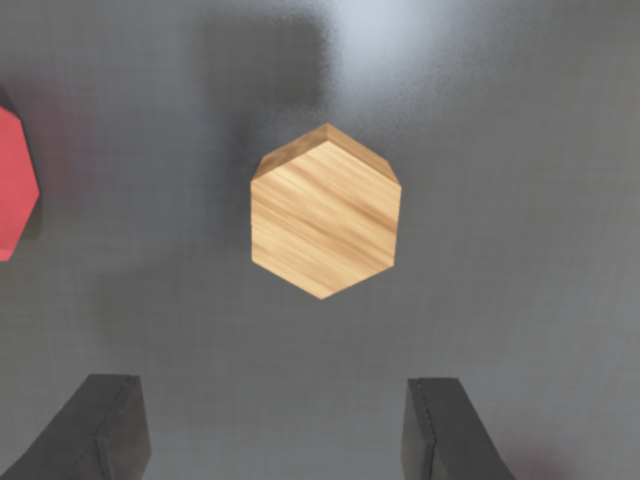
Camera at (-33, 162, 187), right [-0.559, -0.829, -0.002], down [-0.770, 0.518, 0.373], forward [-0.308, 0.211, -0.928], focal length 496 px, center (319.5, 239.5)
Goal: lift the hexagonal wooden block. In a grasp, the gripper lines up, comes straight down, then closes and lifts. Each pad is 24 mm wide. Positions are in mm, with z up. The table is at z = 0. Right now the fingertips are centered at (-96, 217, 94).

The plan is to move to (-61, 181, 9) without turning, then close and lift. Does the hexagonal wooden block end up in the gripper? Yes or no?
Yes

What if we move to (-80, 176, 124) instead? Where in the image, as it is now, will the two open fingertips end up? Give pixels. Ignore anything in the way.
(222, 368) and (618, 372)

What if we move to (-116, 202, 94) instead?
(249, 443) and (499, 446)
